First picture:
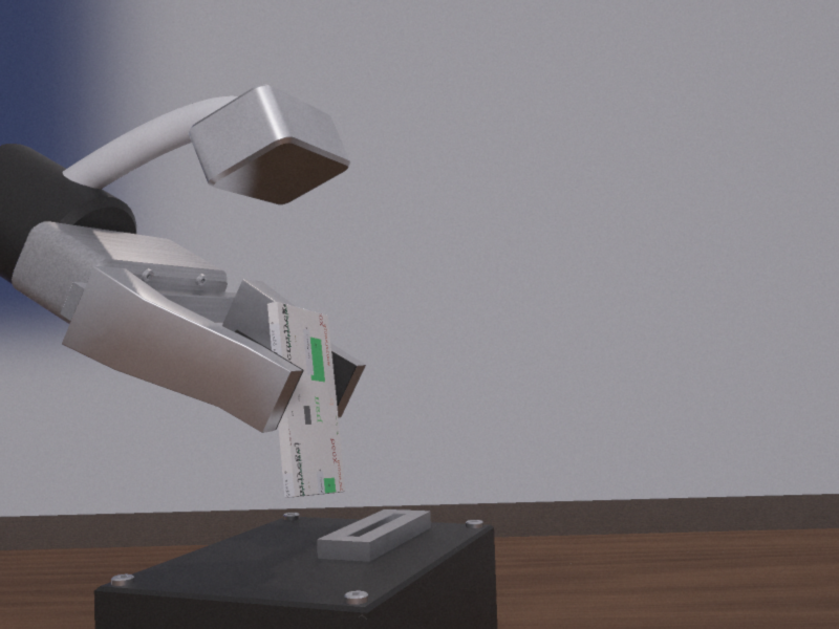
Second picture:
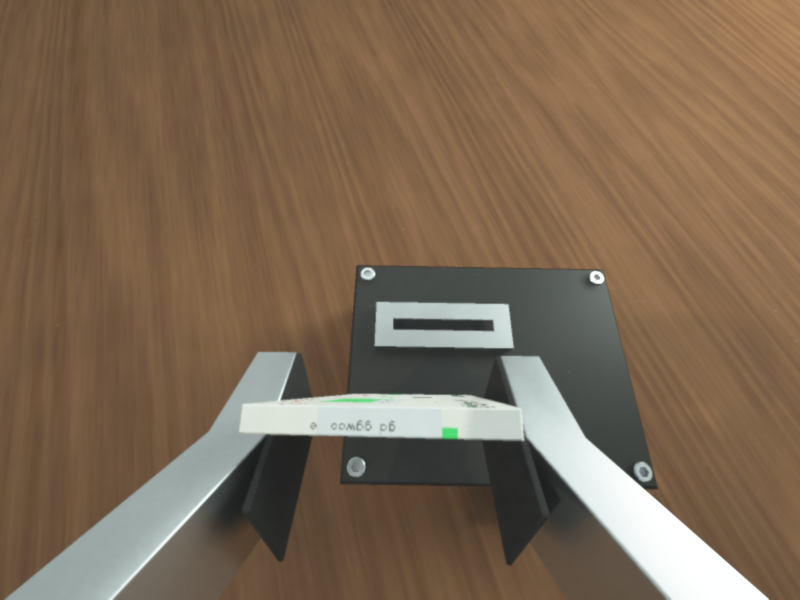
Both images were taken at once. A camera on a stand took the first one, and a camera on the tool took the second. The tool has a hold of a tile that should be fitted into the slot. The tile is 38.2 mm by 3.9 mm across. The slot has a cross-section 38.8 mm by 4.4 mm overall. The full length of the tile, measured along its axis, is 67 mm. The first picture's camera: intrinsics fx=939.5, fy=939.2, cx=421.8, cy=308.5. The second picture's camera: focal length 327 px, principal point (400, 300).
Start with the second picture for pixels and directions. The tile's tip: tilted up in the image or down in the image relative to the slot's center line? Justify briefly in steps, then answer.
Tip at (411, 400)
50 mm back along its center line: (391, 411)
If it were straight, that would be at (422, 374)
The difference has a component of 36.6 px down in the image
At about 5.51 px/mm, that's 36.6 / 5.51 = 6.6 mm
Its tail end leans asin(6.6 / 50) = 8° that way, so its tip points up in the image
Final answer: up
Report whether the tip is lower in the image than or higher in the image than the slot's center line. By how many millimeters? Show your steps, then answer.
Tip at (411, 400), slot at (443, 324)
Gap along the axis ≈ 6.9 mm
Pushed straight in, it lands at (410, 402)
Its miss has a component of 78.0 px down in the image
Scale that way ≈ 2.71 px/mm
Offset = 78.0 / 2.71 = 28.8 mm
Final answer: lower, 28.8 mm
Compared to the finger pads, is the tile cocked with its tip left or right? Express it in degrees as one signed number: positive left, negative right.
-7
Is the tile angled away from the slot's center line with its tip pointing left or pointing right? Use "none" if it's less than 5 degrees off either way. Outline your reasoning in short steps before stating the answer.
Tip at (411, 400)
50 mm back along its center line: (391, 411)
If it were straight, that would be at (422, 374)
The difference has a component of 30.8 px left
At about 5.33 px/mm, that's 30.8 / 5.33 = 5.8 mm
Its tail end leans asin(5.8 / 50) = 7° that way, so its tip points right
Final answer: right
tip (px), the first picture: (316, 494)
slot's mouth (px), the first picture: (377, 524)
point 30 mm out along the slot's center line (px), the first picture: (374, 433)
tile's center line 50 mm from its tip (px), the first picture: (303, 356)
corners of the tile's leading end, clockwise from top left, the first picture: (284, 498), (294, 496), (345, 491), (336, 492)
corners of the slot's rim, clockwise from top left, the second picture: (393, 318), (493, 319), (494, 330), (392, 329)
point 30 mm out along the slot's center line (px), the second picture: (456, 293)
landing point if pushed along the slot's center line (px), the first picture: (317, 514)
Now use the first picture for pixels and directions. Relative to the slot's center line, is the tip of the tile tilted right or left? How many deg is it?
right, 4 degrees
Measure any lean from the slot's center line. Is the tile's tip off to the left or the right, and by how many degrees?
The right, 4°
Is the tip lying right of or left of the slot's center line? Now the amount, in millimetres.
left, 20.5 mm
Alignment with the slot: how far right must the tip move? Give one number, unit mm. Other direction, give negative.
+20.5
